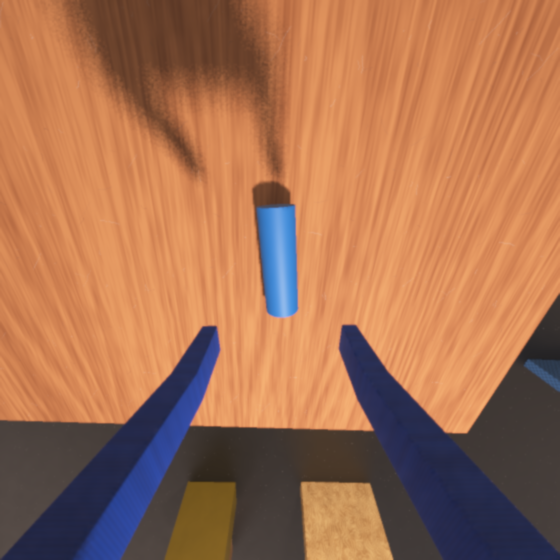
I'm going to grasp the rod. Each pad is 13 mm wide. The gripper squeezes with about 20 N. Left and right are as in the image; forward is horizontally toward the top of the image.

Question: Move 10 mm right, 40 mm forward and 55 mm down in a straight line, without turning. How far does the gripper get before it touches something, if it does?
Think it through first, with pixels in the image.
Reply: Path of the gripper's tip: [279, 338] to [296, 216]
Height above the table: 115 mm to 60 mm
Nothing is in the way.
Answer: All the way
